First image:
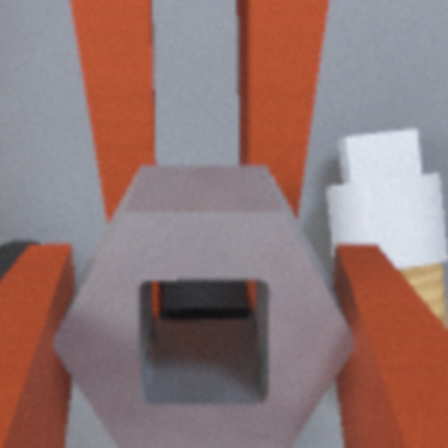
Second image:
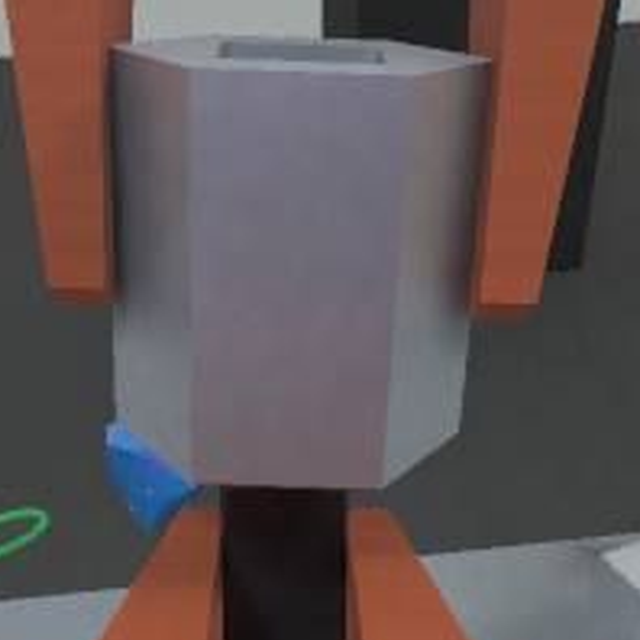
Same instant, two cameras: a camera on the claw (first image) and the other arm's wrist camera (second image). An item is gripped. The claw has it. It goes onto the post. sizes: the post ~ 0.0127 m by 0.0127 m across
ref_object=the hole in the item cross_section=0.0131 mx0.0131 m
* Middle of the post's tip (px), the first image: (207, 358)
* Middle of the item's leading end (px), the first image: (203, 270)
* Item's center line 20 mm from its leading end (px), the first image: (204, 312)
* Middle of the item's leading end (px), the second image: (287, 429)
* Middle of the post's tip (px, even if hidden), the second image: (284, 393)
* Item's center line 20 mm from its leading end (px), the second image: (295, 203)
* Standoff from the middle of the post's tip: 0.6 mm
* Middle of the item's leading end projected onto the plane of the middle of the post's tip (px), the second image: (287, 436)
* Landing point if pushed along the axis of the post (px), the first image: (203, 269)
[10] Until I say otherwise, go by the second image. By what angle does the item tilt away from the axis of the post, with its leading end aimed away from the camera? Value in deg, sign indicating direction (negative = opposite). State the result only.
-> 1
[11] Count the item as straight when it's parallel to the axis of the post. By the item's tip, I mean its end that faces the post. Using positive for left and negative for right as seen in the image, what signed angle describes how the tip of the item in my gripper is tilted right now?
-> 2°
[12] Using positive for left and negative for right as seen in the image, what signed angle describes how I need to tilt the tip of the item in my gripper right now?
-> -2°
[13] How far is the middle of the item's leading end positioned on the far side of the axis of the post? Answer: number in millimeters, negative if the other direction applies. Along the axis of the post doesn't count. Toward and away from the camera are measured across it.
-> -12.0
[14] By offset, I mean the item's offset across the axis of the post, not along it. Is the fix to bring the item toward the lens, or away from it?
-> Away from the lens, 12.0 mm.
